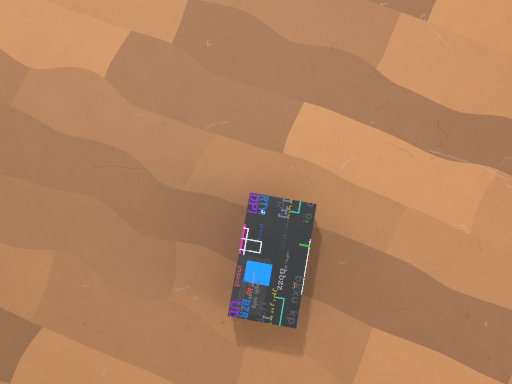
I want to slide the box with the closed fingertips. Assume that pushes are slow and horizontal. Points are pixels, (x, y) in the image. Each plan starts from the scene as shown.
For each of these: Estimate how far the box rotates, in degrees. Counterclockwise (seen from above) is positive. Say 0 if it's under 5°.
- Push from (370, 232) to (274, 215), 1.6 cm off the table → 43
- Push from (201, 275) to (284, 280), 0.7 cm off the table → 43
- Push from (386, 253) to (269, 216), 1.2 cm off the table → 47
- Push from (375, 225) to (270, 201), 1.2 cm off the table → 45
